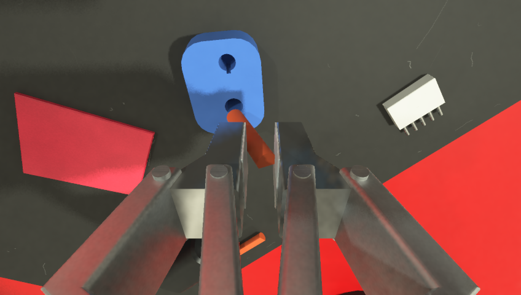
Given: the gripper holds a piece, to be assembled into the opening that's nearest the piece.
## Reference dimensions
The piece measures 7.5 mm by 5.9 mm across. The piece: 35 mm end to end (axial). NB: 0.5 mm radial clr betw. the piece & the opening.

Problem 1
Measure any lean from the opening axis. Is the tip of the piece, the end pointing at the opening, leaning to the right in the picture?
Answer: No
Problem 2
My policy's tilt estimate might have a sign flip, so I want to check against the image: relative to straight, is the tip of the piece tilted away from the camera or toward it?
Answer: The tip is tilted away from the camera.
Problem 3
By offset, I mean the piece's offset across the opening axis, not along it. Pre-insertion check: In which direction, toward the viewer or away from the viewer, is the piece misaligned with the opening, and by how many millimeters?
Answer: Away from the viewer, 0.9 mm
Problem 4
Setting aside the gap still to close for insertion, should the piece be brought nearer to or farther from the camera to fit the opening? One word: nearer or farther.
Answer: nearer
